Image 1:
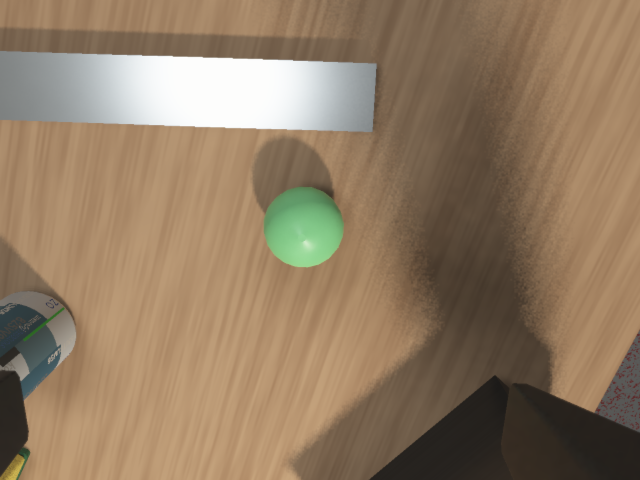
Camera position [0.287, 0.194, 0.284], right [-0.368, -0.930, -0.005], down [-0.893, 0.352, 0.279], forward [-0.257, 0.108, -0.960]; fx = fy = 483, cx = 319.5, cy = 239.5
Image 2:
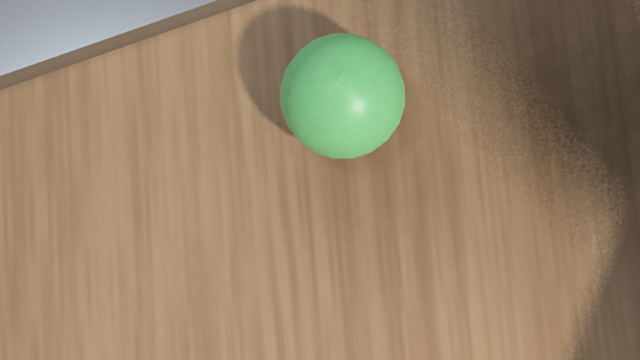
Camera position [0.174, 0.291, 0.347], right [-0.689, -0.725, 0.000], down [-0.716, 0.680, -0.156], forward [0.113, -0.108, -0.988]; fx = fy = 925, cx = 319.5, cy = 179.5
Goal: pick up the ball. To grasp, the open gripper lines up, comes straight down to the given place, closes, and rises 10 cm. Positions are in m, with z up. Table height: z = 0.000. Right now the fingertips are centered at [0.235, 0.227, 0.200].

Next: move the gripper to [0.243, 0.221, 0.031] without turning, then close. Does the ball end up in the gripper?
No.

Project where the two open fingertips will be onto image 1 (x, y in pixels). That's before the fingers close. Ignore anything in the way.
[215, 197] and [397, 202]

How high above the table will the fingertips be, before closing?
0.031 m

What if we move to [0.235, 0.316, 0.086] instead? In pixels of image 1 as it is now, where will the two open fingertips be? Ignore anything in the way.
[4, 312] and [221, 317]

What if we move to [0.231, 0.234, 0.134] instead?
[128, 303] and [416, 310]
